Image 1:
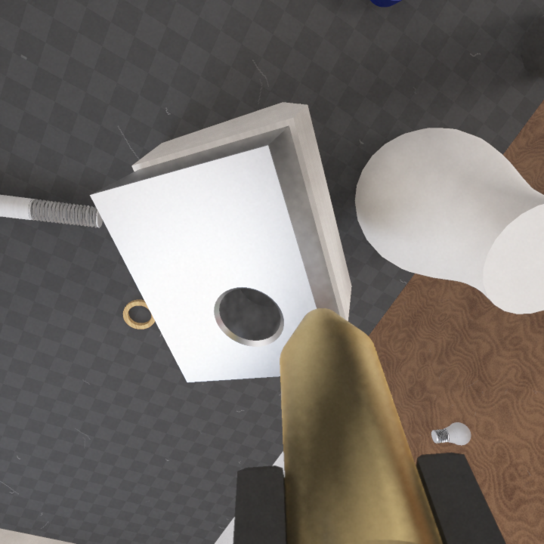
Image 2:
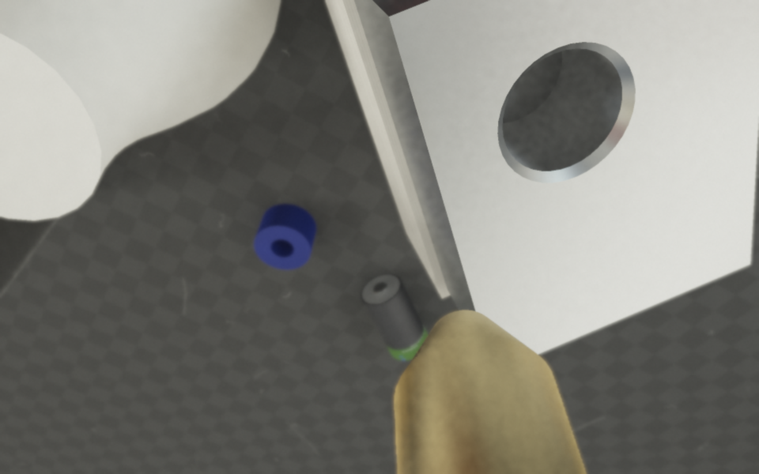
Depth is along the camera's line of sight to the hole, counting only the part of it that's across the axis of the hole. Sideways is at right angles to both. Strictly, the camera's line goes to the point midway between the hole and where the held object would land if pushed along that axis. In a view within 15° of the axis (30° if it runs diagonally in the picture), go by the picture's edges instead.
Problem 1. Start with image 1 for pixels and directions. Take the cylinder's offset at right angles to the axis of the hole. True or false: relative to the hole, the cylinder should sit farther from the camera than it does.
True
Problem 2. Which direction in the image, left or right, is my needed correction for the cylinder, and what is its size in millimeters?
Left, 26.5 mm
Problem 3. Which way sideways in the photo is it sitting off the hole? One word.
right
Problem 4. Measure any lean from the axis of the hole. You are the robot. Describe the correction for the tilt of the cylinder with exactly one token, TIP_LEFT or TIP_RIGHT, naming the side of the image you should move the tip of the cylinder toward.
TIP_RIGHT
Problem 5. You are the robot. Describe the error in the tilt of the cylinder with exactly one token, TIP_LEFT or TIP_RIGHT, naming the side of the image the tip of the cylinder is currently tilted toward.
TIP_LEFT
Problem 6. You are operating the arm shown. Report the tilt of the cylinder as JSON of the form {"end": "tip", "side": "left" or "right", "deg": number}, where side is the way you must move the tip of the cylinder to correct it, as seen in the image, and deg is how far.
{"end": "tip", "side": "right", "deg": 14}
